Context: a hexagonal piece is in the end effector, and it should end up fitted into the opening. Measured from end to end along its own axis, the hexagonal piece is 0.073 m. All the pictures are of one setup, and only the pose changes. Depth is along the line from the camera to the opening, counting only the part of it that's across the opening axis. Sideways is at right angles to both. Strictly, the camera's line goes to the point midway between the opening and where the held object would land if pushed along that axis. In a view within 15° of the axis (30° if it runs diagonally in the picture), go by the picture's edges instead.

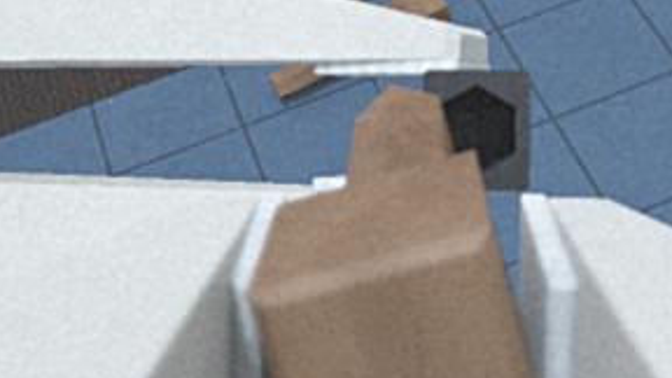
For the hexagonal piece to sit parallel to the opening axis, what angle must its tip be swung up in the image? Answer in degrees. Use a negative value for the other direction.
-12
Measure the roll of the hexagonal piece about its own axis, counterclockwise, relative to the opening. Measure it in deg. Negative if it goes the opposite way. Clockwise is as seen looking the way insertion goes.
+16
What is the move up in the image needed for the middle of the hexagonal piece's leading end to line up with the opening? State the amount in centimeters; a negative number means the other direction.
0.00
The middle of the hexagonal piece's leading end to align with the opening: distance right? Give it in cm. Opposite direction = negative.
+0.82
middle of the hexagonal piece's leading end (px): (404, 130)
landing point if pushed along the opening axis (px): (410, 129)
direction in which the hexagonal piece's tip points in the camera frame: [-0.02, -0.19, 0.98]

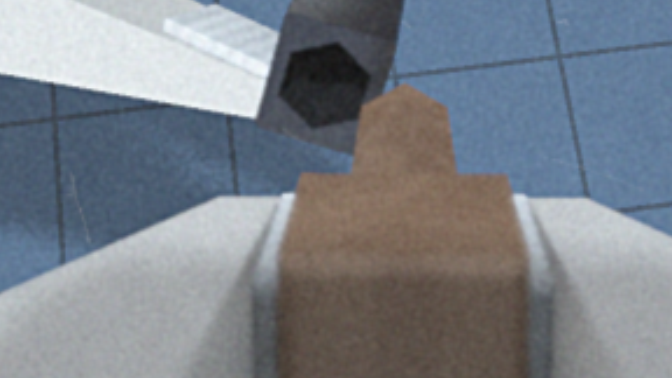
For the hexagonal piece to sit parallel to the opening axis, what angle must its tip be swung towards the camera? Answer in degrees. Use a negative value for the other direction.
+10
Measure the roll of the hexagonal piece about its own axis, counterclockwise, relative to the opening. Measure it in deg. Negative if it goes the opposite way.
+17
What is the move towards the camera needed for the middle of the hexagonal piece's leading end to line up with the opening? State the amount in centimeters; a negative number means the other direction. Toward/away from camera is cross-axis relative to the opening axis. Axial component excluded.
+0.09
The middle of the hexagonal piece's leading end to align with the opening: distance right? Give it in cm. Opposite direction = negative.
-1.02
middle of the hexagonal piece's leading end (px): (404, 130)
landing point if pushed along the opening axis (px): (407, 110)
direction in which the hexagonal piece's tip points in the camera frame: [-0.02, -0.19, 0.98]

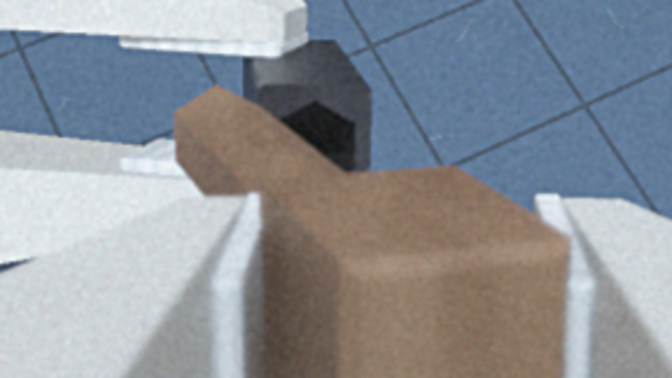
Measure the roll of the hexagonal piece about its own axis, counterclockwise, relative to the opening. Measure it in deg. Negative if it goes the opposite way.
+1
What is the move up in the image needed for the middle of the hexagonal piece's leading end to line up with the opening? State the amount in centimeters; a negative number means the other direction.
-0.37
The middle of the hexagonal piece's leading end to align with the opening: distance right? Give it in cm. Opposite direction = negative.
+1.14
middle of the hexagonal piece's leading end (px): (217, 133)
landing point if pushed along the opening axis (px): (216, 120)
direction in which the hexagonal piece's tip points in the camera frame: [-0.35, -0.19, 0.92]

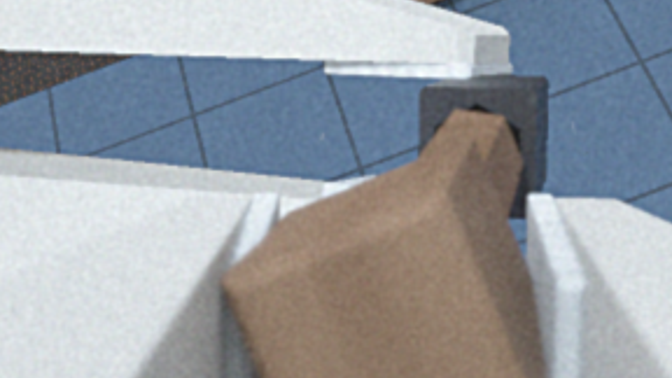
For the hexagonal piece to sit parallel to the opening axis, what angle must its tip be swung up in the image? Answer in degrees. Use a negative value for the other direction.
-4
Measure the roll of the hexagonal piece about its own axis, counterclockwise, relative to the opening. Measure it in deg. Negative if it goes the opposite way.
+23
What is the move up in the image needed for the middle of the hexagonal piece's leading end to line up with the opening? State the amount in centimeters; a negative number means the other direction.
0.00
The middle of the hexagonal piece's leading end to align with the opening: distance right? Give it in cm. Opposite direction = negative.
+0.01
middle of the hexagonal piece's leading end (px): (474, 154)
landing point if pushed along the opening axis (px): (475, 152)
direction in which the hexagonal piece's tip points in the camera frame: [0.11, -0.14, 0.98]

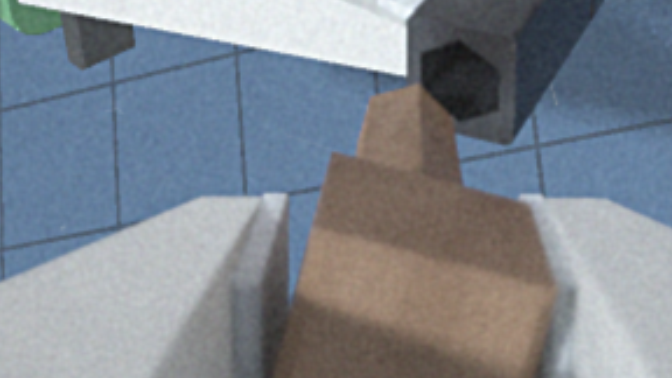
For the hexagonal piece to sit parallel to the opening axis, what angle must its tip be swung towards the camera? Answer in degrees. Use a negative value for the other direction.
+32
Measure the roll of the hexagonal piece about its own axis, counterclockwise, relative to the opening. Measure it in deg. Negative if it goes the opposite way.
-11
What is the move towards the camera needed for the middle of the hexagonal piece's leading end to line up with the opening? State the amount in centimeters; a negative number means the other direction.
+0.38
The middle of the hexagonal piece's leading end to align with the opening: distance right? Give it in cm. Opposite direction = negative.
+0.16
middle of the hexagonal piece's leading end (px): (405, 130)
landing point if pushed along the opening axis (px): (433, 93)
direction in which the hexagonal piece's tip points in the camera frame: [-0.02, -0.19, 0.98]

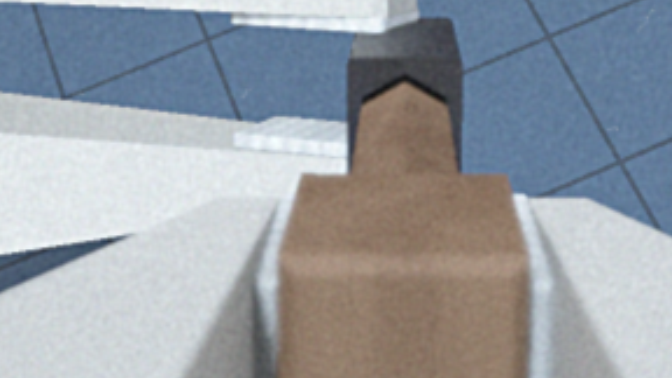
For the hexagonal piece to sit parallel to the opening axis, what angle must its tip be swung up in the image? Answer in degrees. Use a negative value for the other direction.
0
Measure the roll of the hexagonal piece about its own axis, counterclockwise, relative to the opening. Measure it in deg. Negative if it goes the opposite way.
0
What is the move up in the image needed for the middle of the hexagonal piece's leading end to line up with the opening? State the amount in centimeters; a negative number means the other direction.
0.00
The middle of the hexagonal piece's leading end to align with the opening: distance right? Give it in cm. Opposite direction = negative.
0.00
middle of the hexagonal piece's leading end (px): (404, 130)
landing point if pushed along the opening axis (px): (404, 121)
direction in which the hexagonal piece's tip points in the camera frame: [-0.02, -0.19, 0.98]

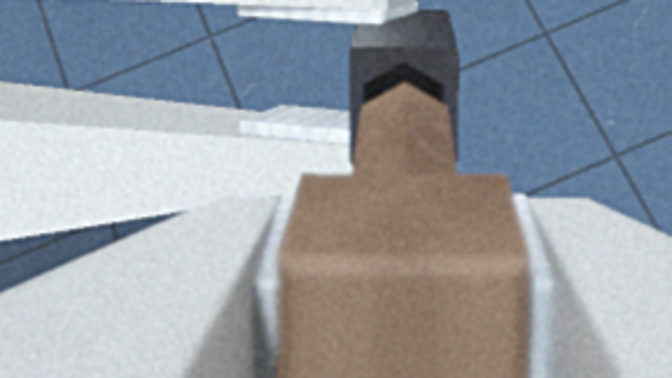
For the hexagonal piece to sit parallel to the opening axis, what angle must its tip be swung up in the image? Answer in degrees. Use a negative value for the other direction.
0
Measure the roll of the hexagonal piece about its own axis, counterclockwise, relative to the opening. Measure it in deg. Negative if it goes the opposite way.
0
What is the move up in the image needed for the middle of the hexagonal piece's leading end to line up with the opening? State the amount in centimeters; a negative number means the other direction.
0.00
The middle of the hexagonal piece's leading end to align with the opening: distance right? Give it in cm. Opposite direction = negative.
-0.01
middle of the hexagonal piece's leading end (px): (404, 130)
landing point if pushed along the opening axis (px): (404, 107)
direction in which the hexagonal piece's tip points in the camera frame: [-0.02, -0.19, 0.98]

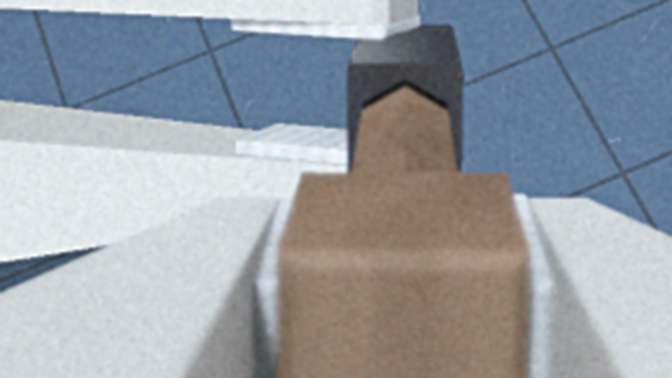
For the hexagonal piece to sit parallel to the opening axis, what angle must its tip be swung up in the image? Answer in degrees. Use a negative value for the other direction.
0
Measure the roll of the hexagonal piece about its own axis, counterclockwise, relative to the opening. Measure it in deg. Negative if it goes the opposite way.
0
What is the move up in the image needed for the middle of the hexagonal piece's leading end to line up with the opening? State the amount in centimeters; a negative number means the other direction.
0.00
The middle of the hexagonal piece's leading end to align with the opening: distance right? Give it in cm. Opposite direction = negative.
0.00
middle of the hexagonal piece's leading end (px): (404, 135)
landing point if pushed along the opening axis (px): (405, 127)
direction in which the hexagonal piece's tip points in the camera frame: [-0.02, -0.18, 0.98]
